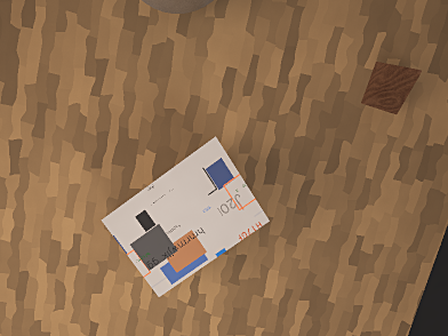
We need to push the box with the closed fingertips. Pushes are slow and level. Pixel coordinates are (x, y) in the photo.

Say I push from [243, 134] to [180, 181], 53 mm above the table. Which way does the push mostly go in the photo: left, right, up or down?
left

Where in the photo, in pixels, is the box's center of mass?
[182, 217]

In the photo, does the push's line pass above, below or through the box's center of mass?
Above it

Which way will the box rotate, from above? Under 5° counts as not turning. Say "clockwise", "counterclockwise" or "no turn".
counterclockwise
